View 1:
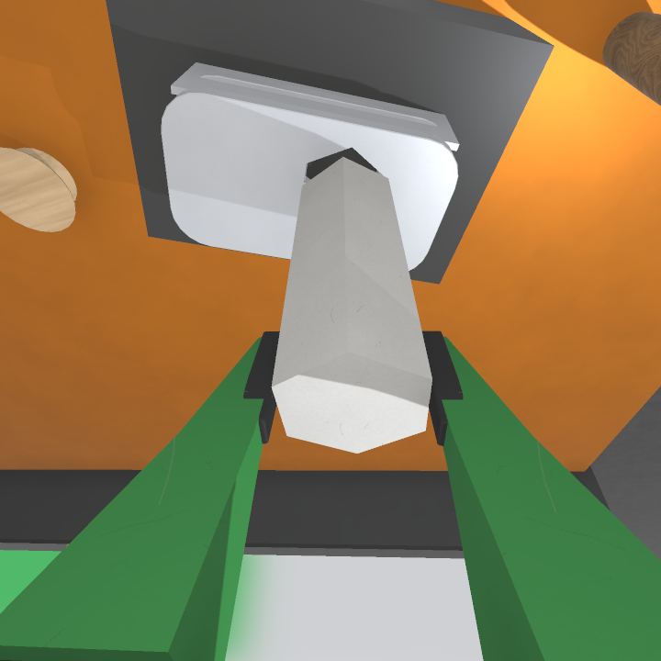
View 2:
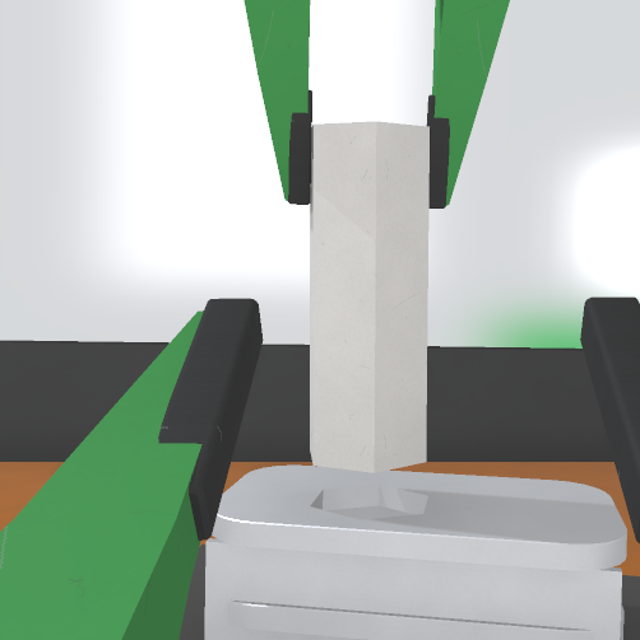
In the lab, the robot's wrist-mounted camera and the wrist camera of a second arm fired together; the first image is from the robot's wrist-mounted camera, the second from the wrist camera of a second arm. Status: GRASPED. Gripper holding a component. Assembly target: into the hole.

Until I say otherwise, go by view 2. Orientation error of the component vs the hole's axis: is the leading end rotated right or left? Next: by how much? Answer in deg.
Right, 1°

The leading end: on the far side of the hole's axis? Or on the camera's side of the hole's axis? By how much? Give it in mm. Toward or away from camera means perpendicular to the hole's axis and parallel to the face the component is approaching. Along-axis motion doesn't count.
Camera's side, 2 mm

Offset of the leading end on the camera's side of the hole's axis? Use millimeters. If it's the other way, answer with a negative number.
2

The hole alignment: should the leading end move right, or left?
Right

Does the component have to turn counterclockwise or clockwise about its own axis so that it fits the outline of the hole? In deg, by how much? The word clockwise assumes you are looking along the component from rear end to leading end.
Clockwise, 15°

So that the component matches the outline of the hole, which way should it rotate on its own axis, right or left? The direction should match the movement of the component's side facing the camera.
Left
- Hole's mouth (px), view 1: x=342, y=193
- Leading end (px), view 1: x=346, y=205
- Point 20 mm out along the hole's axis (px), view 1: x=341, y=215
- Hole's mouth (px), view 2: x=370, y=500
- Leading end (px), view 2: x=366, y=455
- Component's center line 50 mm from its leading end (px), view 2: x=367, y=301
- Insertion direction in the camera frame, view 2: [-0.02, 1.00, 0.04]
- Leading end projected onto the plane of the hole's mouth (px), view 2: x=365, y=502
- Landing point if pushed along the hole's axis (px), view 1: x=346, y=188
